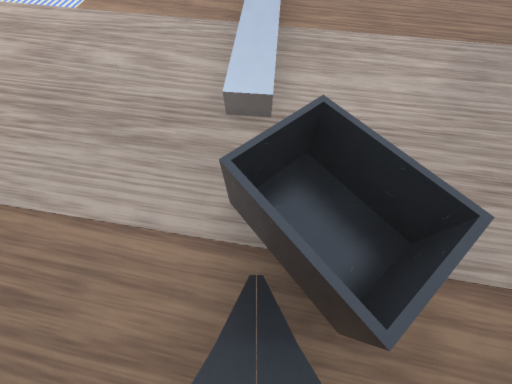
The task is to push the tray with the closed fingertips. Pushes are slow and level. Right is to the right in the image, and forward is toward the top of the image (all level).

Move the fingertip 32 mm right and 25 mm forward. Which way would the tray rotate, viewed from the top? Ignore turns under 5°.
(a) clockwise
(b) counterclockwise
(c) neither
c
